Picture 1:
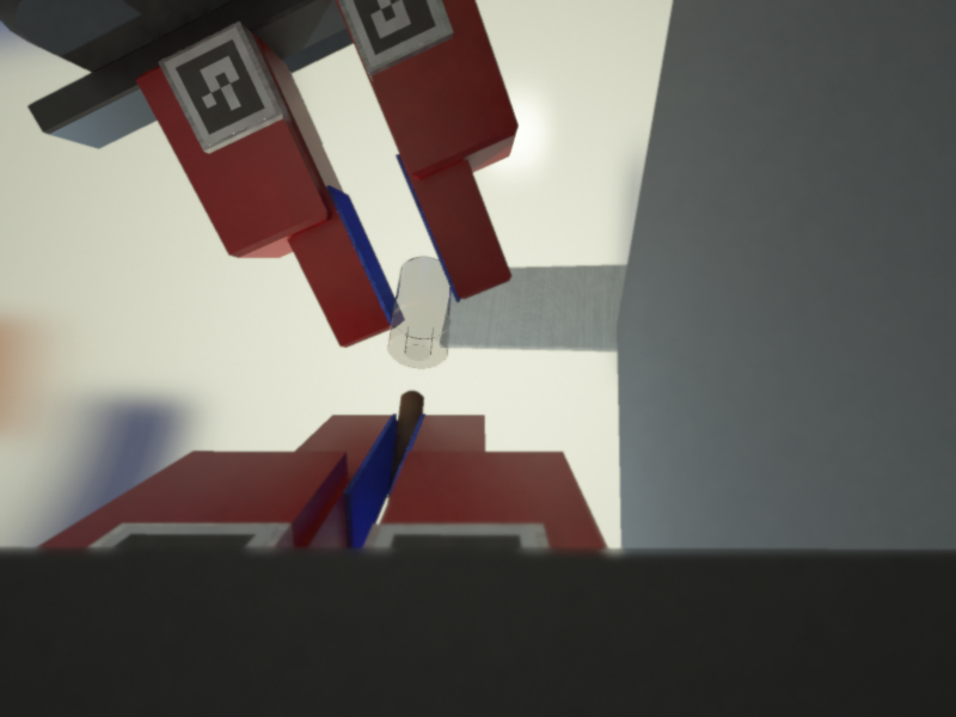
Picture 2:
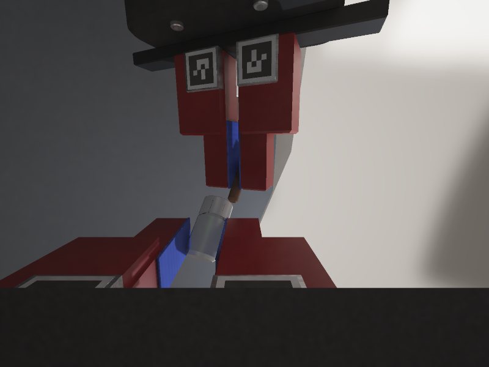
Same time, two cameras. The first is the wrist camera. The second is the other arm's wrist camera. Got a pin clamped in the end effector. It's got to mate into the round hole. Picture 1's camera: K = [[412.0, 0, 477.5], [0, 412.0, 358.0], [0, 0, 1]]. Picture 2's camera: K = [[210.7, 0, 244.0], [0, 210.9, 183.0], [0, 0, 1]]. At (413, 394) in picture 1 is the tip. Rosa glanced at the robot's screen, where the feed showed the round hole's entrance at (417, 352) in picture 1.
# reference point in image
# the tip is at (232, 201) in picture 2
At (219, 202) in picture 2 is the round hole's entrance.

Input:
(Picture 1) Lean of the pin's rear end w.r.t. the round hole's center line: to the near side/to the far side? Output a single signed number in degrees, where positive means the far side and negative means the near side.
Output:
0.0
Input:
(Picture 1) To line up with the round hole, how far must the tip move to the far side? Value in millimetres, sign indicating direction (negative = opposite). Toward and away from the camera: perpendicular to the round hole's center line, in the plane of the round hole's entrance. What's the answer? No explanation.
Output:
-8.7
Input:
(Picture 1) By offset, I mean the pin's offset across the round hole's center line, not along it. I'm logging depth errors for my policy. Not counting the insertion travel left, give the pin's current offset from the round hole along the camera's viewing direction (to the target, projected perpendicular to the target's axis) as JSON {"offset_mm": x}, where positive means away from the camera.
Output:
{"offset_mm": 8.7}
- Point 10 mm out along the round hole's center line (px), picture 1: (413, 394)
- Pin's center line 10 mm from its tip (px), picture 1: (408, 436)
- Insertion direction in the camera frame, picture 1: [0.00, -0.82, 0.57]
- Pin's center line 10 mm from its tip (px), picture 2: (237, 183)
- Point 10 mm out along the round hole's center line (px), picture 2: (225, 182)
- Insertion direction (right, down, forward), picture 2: [-0.25, 0.84, -0.48]
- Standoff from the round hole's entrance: 5.0 mm
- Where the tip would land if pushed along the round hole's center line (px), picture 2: (229, 211)
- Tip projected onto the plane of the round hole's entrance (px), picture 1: (415, 374)
